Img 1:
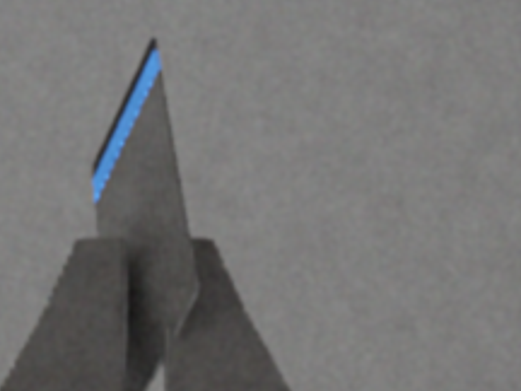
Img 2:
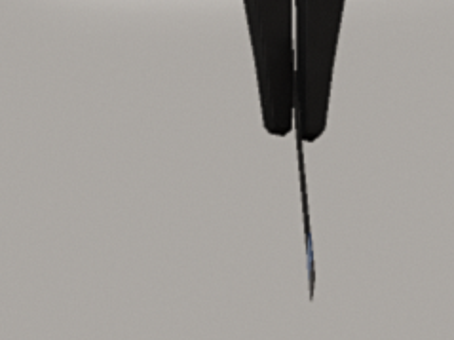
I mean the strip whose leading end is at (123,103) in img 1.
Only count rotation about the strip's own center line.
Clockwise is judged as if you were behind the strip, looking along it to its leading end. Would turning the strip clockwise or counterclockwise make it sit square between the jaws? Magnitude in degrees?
Counterclockwise, 24 deg
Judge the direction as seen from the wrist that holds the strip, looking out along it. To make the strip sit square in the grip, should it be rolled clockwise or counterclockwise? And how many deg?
Counterclockwise, 24 deg
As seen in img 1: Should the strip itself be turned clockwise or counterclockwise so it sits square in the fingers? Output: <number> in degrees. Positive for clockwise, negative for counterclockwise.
-24
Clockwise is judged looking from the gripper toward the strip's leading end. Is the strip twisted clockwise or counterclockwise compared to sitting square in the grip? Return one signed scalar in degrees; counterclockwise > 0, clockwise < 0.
-24
